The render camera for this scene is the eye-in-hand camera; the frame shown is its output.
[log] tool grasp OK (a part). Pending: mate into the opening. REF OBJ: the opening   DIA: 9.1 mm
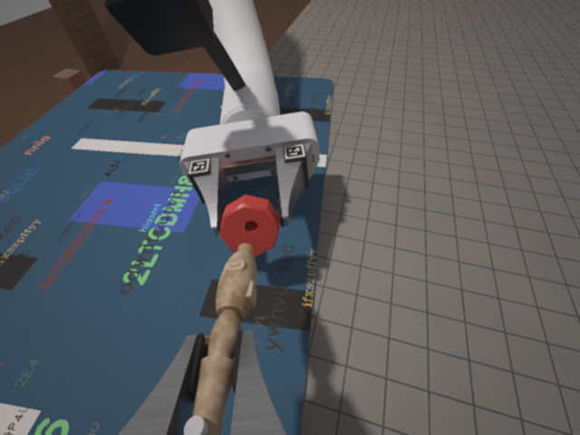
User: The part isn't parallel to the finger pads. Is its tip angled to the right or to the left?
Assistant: right
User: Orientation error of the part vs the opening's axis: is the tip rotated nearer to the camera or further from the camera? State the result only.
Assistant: nearer
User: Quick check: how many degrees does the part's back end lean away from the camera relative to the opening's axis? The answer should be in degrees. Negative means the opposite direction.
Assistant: 11
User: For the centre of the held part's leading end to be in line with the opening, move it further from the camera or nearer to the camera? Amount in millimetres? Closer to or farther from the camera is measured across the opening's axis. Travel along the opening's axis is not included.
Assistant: further, 1.8 mm
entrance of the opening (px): (251, 226)
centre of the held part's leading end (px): (245, 248)
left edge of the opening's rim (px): (244, 225)
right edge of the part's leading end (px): (252, 249)
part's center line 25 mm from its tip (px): (237, 283)
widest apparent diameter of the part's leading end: 14 px
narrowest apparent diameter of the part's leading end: 10 px
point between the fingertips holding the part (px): (222, 338)
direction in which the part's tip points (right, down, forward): [0.03, -0.60, 0.80]
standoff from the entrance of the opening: 28.7 mm
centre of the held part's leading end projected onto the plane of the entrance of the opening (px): (251, 224)
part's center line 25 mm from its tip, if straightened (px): (239, 277)
